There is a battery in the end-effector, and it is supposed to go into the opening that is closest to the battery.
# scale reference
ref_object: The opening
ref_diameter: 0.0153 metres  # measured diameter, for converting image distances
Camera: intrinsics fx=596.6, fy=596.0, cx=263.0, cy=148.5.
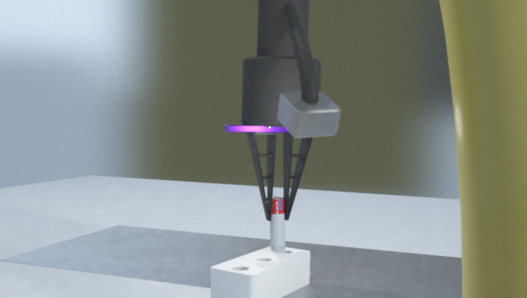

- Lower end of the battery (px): (278,249)
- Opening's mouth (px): (284,251)
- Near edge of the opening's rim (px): (284,253)
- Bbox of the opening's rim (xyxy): [276, 249, 292, 253]
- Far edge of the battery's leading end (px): (278,247)
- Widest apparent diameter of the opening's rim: 16 px
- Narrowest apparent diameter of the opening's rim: 4 px
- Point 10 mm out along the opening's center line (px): (284,241)
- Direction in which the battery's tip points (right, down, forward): [0.04, 1.00, 0.05]
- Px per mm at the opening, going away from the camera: 0.2
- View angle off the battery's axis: 77.7 degrees
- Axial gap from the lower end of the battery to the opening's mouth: 2.0 mm
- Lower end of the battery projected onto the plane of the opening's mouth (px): (278,251)
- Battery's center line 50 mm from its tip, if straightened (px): (279,198)
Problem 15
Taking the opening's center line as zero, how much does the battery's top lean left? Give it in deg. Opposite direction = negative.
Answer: +2.9
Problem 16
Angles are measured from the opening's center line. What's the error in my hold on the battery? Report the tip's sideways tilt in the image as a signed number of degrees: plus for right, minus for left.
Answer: 2.9°
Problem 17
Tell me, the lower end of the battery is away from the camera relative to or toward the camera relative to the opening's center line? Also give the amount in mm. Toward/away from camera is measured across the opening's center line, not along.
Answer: Can't tell exactly from this view: probably between 17.0 mm toward and 1.0 mm away. A closer look or another angle would help.
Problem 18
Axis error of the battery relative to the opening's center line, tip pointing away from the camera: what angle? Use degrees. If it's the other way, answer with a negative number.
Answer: -0.8
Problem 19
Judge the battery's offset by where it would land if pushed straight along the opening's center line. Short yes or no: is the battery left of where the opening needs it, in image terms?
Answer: Yes
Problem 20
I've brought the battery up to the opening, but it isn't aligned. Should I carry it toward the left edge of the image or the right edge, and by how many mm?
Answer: The right edge, 5.9 mm
